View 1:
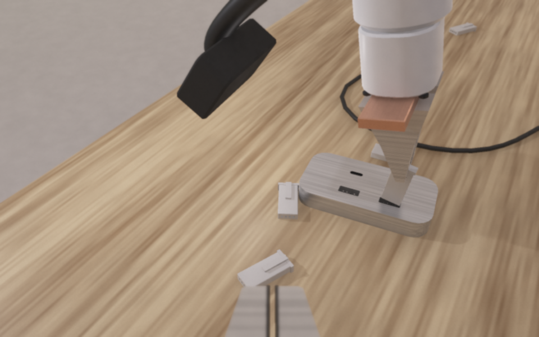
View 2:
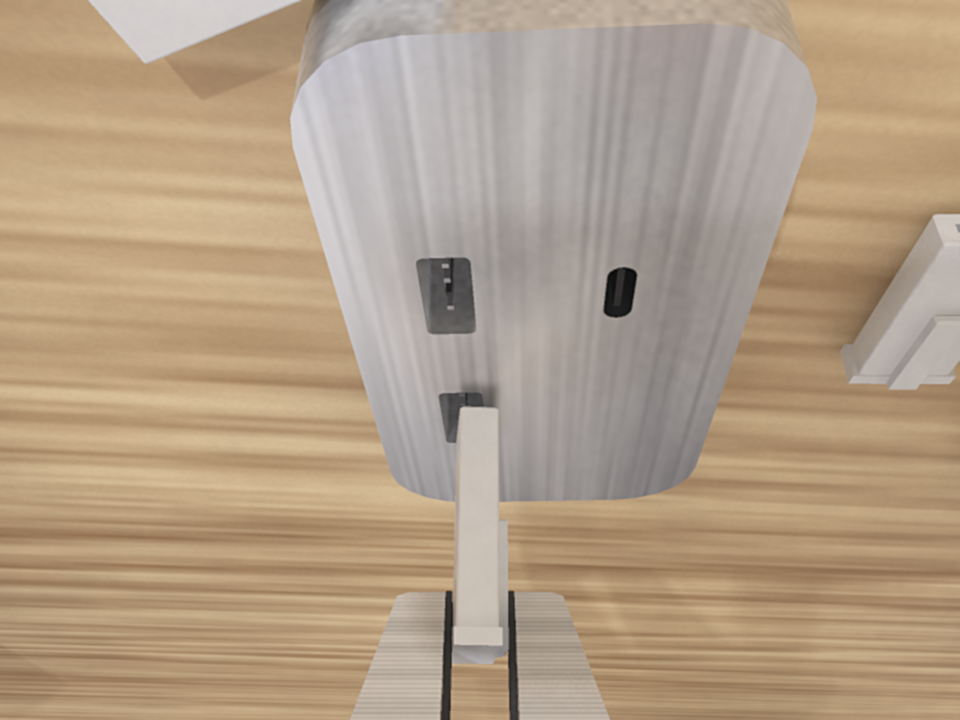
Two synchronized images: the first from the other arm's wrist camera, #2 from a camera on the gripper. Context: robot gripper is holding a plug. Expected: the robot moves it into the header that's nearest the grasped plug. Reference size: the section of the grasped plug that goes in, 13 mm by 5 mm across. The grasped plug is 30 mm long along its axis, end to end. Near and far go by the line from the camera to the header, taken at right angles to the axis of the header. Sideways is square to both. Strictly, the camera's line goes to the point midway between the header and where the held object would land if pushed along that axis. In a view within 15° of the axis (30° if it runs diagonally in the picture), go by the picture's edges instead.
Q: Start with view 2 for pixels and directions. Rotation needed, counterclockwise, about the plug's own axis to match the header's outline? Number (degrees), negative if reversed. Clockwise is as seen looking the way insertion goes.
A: 7
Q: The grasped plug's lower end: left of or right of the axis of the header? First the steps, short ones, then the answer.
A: Tip at (476, 425), header at (463, 419)
Gap along the axis ≈ 0.9 mm
Pushed straight in, it lands at (476, 420)
Its miss has a component of 13.0 px right
Scale that way ≈ 7.34 px/mm
Offset = 13.0 / 7.34 = 1.8 mm
Answer: Right
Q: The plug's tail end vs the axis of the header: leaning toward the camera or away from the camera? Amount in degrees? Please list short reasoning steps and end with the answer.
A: Tip at (476, 425)
20 mm back along its center line: (475, 572)
If it were straight, that would be at (475, 567)
The difference has a component of 6.4 px away from the camera
At about 2.84 px/mm, that's 6.4 / 2.84 = 2.3 mm
Its tail end leans asin(2.3 / 20) = 7° that way, so its tip points toward the camera
Answer: 7° away
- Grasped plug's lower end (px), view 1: (391, 199)
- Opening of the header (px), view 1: (389, 202)
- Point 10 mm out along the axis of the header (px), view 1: (392, 190)
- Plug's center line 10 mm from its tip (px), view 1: (395, 188)
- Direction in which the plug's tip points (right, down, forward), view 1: [-0.11, 0.73, 0.68]
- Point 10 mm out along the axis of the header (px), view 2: (462, 486)
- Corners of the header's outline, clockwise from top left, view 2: (437, 393), (482, 392), (486, 442), (446, 443)
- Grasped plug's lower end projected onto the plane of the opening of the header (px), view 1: (390, 200)
